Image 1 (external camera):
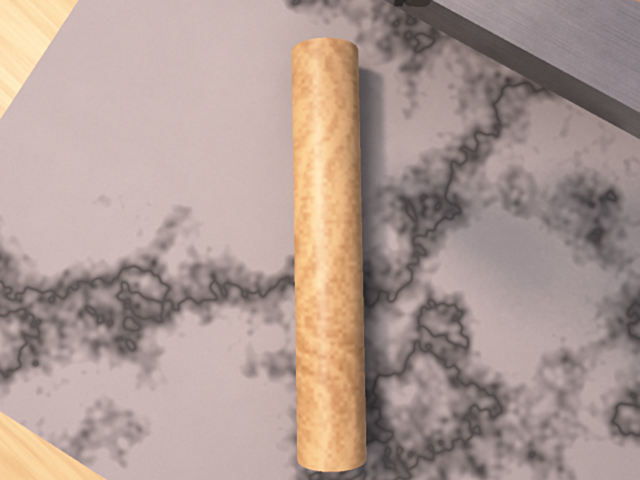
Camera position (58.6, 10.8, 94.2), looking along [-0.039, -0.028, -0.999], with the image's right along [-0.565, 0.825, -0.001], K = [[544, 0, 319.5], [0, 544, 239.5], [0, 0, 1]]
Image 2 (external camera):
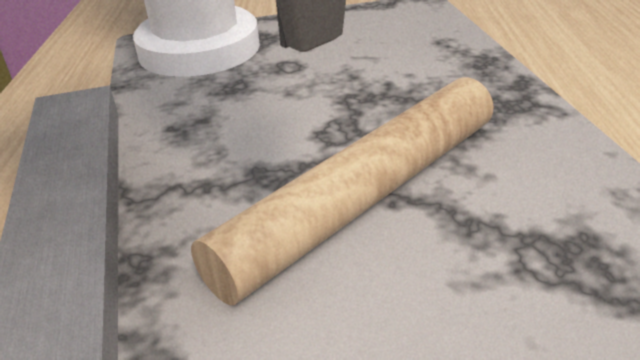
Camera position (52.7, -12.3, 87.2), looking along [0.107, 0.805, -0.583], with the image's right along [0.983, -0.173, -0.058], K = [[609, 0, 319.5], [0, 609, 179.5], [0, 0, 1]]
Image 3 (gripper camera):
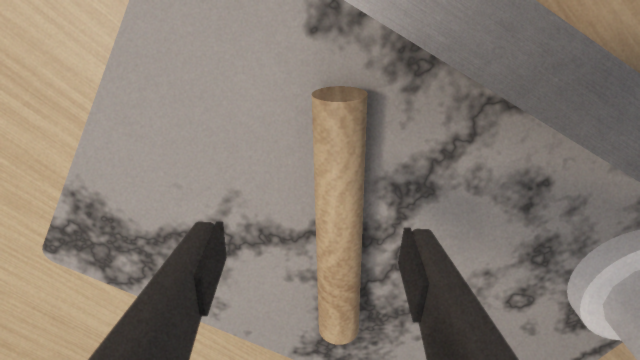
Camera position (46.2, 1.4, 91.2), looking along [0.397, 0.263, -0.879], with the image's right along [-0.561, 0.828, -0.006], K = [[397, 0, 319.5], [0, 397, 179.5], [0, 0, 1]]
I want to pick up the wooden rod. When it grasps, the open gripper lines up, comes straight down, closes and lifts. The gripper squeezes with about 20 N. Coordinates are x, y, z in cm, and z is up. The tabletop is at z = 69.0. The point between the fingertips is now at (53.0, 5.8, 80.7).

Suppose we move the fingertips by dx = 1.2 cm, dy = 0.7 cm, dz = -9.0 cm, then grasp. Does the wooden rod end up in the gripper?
No

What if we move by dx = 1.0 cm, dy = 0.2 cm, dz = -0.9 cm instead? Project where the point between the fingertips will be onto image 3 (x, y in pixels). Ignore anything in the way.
(301, 248)

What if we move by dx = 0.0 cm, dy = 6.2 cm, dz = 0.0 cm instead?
(452, 318)
